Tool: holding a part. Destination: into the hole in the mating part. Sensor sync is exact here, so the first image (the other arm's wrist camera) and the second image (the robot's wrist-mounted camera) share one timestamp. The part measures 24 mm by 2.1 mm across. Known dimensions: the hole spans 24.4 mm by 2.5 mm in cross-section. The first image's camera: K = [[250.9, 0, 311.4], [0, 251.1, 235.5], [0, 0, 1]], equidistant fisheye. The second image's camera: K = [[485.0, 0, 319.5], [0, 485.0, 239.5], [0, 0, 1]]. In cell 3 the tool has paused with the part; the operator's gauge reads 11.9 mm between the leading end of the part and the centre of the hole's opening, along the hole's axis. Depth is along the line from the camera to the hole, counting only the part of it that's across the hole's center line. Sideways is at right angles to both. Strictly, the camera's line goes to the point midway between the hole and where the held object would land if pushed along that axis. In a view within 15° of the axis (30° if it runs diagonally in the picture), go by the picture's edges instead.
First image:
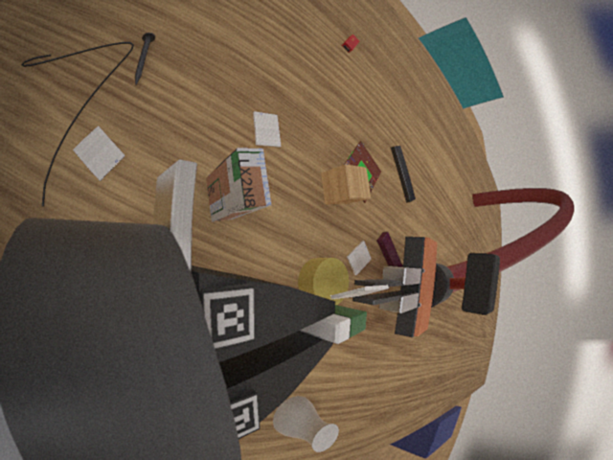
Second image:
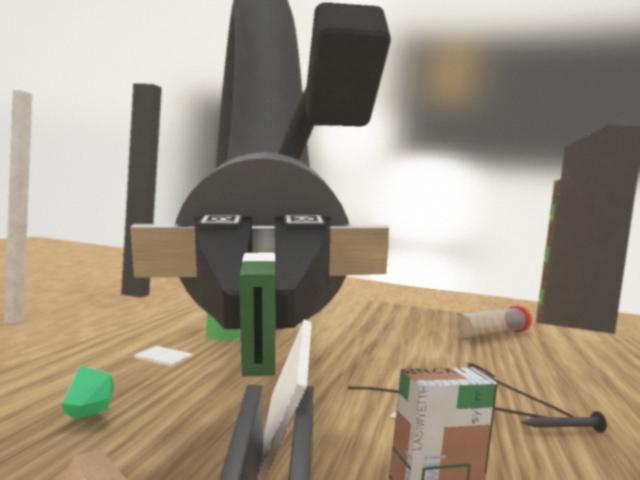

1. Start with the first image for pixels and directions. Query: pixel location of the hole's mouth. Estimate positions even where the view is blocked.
[340, 314]
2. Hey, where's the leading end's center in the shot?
[347, 293]
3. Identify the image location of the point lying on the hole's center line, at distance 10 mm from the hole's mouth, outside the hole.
[350, 311]
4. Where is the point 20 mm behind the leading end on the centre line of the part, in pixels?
[364, 291]
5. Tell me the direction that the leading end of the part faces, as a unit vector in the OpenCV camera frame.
[-0.65, -0.14, -0.74]
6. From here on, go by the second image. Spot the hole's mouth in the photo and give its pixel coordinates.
[257, 326]
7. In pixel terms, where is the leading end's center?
[291, 358]
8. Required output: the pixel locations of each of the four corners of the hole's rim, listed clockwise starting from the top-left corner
[253, 287], [261, 287], [262, 364], [254, 364]
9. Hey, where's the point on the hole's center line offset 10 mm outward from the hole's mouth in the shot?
[256, 342]
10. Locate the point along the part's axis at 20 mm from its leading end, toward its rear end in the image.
[285, 400]
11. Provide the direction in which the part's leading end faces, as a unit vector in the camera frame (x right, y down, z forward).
[0.01, -0.25, 0.97]
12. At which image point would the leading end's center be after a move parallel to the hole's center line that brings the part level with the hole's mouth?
[290, 339]
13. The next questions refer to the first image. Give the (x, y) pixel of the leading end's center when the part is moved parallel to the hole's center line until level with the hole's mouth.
[334, 296]
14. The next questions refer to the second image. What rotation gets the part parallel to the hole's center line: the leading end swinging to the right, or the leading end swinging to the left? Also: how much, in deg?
left, 6 degrees
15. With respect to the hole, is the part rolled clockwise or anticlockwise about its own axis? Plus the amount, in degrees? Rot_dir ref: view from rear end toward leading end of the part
clockwise, 21 degrees
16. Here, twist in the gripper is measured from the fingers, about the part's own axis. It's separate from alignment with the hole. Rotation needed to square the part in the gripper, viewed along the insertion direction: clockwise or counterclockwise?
Counterclockwise
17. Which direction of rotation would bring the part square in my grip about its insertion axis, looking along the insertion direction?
Counterclockwise
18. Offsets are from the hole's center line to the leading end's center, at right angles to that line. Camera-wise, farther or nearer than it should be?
Farther
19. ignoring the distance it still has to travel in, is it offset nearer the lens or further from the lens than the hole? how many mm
further from the lens, 4 mm
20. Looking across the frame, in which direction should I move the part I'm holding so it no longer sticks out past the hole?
To the left.
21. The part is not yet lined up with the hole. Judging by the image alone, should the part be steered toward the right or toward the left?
Toward the left
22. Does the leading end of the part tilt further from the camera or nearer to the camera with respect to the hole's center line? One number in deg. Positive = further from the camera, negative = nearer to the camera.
0
